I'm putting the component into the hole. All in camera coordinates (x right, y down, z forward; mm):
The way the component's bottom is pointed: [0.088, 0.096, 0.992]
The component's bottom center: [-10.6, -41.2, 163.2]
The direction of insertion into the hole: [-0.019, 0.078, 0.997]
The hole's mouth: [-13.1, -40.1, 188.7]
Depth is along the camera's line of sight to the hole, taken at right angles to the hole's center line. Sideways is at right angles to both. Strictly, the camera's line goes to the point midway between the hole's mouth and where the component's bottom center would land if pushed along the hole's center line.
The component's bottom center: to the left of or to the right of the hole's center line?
Right
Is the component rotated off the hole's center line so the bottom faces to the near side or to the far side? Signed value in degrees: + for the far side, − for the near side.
-2
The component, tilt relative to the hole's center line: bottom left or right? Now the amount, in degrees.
6° right
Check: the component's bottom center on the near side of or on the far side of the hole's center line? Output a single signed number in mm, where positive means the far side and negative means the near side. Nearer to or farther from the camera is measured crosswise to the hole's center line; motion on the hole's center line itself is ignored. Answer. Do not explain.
-1.1
